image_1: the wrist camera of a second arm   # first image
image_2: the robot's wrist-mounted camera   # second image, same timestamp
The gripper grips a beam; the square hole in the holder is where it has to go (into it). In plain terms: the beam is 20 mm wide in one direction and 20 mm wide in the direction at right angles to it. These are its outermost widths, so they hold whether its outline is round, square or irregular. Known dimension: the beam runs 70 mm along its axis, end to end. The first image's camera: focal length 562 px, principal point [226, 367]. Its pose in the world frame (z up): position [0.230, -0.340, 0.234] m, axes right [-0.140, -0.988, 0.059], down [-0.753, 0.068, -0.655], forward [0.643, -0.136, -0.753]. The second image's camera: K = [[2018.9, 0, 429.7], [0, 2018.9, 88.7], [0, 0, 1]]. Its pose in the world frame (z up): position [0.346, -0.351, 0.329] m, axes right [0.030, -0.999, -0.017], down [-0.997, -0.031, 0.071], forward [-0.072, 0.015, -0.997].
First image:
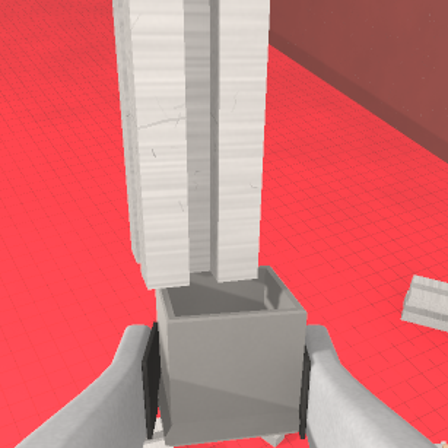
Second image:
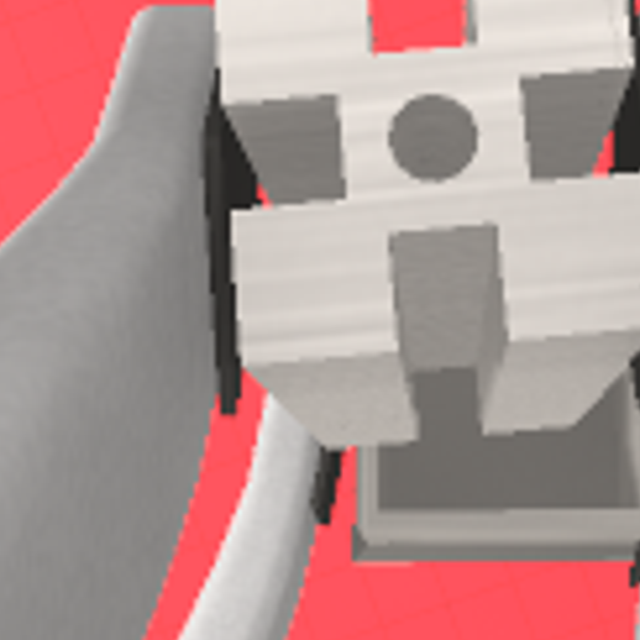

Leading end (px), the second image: [438, 314]
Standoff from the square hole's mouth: 3.8 mm
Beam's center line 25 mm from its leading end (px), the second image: [437, 271]
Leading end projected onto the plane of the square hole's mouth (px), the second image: [438, 321]

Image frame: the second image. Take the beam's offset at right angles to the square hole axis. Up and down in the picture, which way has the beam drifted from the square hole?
Up

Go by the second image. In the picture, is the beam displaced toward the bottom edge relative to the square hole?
No
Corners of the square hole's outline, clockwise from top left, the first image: [162, 273], [265, 267], [296, 307], [174, 316]
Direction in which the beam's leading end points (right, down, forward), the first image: [-0.01, 0.85, 0.53]

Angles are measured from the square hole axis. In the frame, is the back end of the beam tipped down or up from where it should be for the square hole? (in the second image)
down
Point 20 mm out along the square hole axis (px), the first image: [225, 180]
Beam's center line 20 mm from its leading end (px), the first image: [189, 154]
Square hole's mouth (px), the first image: [224, 289]
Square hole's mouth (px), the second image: [507, 378]
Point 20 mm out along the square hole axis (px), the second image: [515, 342]
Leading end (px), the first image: [191, 263]

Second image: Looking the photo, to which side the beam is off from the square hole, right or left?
Left
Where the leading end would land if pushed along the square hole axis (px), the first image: [191, 282]

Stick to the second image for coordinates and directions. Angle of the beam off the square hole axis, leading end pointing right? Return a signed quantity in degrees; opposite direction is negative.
0

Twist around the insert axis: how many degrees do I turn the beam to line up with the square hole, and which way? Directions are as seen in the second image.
5°, clockwise

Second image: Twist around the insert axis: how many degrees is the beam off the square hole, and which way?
5°, counterclockwise

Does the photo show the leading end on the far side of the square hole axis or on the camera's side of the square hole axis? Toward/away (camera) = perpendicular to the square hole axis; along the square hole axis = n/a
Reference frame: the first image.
Far side

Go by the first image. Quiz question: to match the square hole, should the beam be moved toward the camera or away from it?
Toward it
